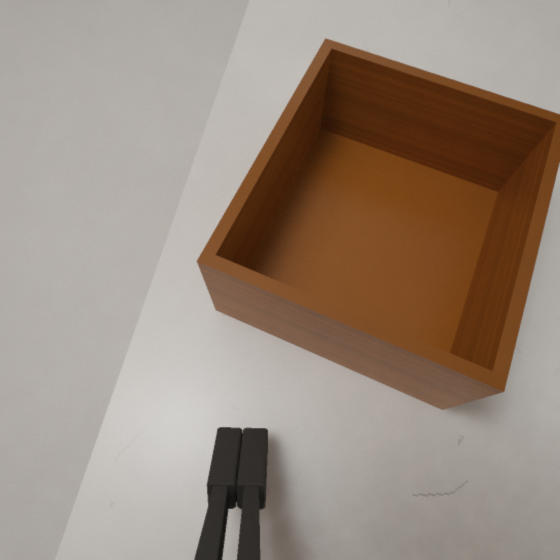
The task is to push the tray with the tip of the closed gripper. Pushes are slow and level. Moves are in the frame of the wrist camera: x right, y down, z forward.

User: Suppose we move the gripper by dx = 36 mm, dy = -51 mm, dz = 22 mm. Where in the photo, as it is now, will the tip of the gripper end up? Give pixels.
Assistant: [345, 279]

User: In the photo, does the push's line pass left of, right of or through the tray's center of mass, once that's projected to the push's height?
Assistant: Through it

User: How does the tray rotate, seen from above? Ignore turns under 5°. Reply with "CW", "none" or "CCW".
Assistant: none
